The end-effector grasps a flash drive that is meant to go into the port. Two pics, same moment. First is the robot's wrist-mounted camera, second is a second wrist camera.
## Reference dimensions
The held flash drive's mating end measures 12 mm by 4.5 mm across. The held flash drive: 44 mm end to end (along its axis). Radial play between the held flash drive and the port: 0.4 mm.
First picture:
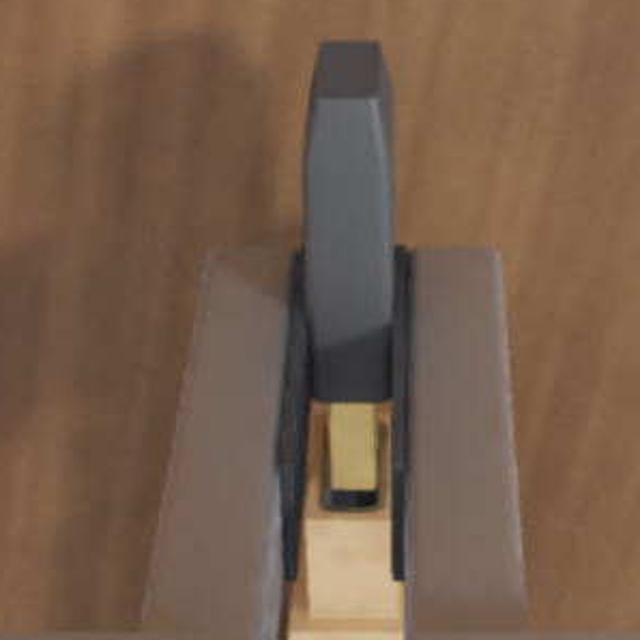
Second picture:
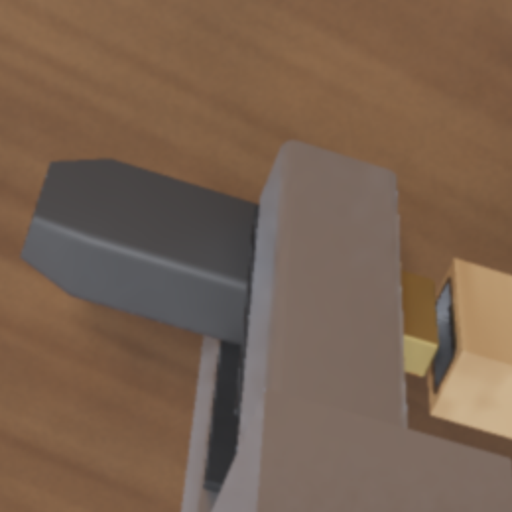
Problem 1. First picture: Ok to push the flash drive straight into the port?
Yes. It's lined up and straight, so slide it straight in.
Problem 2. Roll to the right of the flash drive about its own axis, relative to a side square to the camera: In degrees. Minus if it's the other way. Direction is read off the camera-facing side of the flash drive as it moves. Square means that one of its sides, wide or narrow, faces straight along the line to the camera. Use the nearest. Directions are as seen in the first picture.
-2
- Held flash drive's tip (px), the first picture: [355, 451]
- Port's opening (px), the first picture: [354, 464]
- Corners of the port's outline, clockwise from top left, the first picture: [331, 425], [380, 425], [378, 507], [325, 507]
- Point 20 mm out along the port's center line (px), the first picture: [350, 303]
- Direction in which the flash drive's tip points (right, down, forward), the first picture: [0.00, 0.88, 0.47]
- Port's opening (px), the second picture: [442, 334]
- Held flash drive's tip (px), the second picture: [430, 327]
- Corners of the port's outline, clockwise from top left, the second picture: [448, 280], [454, 352], [436, 389], [431, 316]
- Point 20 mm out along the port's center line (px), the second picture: [267, 281]
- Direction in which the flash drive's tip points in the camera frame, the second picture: [0.94, 0.31, 0.16]
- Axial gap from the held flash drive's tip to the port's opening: 1 mm
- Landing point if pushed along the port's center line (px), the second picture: [442, 331]
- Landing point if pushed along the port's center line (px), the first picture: [355, 463]
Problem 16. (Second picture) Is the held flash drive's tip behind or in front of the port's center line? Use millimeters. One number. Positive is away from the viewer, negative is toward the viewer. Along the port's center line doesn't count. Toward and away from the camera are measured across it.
0
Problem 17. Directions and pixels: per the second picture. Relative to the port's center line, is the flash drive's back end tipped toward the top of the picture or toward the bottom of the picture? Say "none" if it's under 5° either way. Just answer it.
none
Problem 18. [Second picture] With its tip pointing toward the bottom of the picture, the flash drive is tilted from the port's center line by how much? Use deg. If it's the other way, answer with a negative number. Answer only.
0
